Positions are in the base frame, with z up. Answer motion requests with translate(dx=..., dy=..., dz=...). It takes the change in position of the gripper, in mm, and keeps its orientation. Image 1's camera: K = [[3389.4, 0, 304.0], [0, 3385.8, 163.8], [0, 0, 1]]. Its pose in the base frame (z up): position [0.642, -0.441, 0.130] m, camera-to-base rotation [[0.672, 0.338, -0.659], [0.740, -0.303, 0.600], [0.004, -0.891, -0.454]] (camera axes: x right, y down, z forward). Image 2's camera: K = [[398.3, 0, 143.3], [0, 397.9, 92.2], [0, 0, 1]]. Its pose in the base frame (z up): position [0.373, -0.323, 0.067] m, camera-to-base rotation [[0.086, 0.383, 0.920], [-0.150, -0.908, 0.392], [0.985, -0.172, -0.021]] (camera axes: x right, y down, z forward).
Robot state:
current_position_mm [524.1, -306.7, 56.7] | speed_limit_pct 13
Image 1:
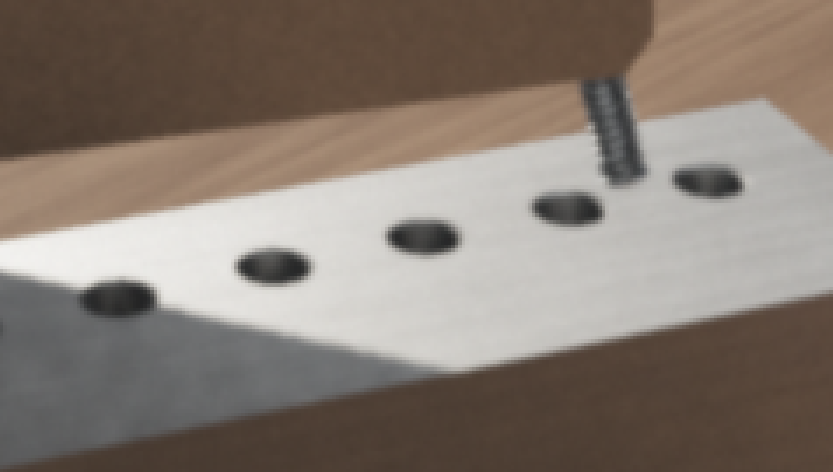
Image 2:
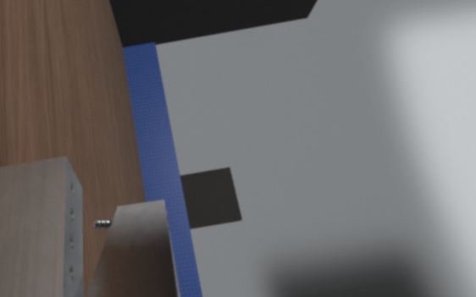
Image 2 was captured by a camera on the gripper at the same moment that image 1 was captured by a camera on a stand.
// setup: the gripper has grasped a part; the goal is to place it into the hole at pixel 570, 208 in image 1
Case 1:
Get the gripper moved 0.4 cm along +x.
translate(dx=4.0, dy=0.0, dz=0.0)
